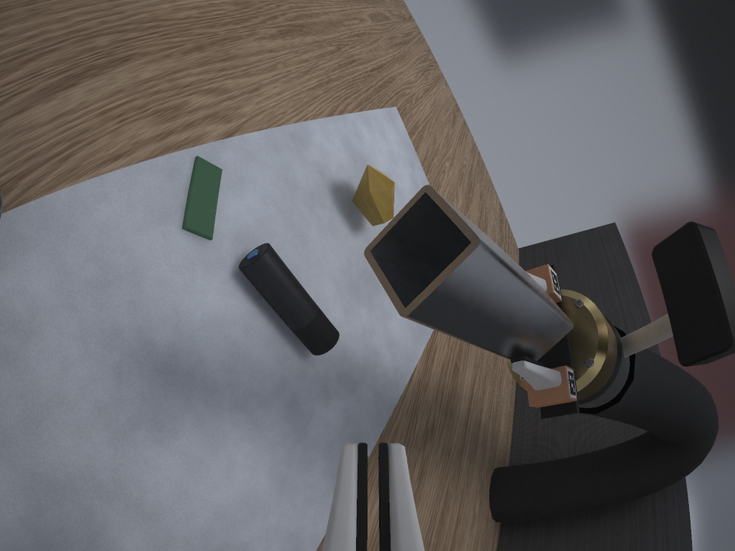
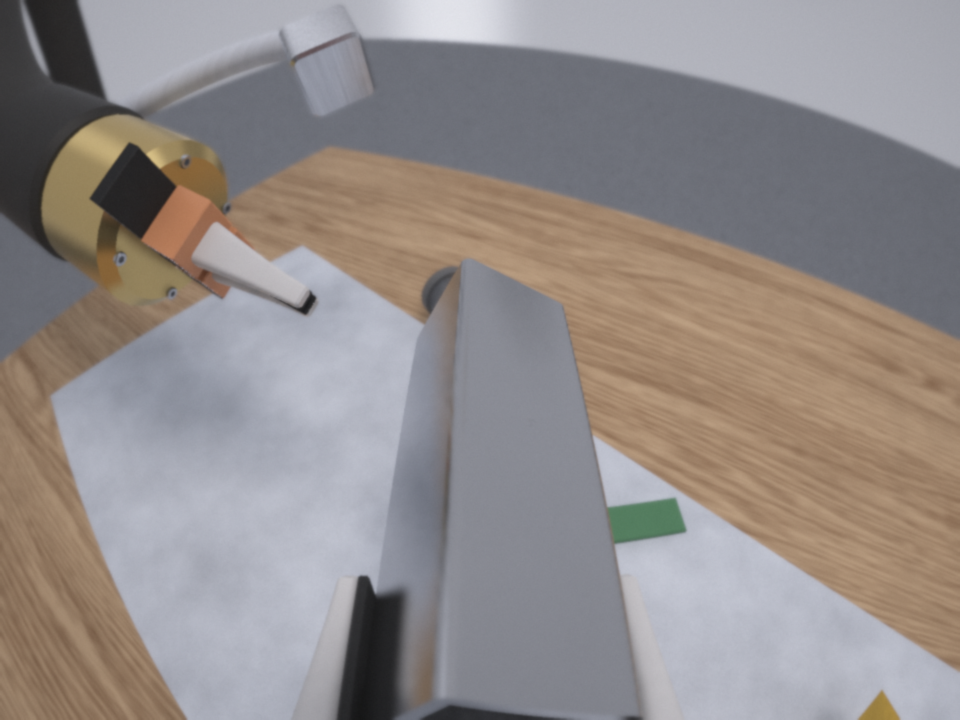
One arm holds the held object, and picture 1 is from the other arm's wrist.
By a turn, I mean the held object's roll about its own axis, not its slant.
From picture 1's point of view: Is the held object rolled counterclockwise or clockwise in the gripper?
counterclockwise
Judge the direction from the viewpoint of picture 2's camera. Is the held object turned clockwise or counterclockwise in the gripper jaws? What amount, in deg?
clockwise, 29°
